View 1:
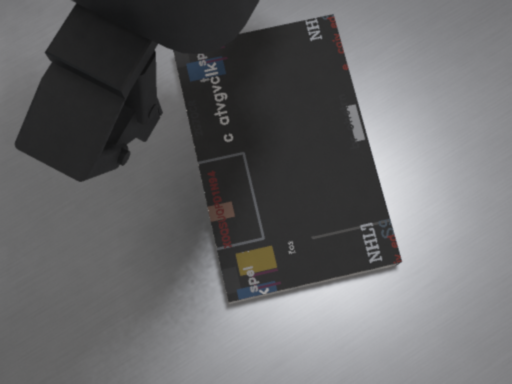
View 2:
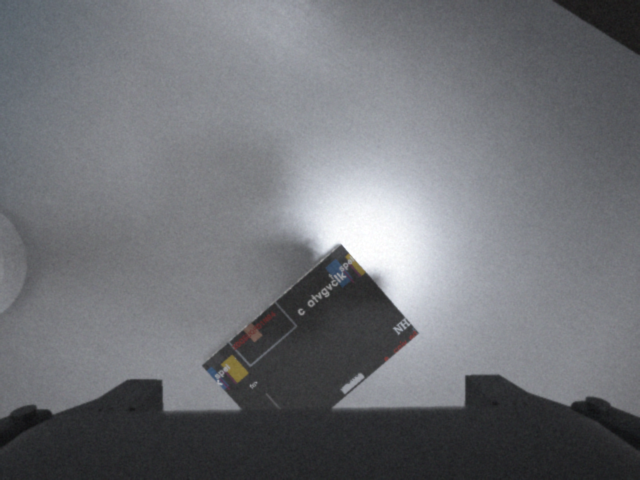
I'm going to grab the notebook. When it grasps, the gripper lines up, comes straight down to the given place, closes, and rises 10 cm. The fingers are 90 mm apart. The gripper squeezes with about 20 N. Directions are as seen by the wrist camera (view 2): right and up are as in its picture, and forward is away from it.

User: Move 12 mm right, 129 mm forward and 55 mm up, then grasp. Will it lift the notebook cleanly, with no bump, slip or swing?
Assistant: No.
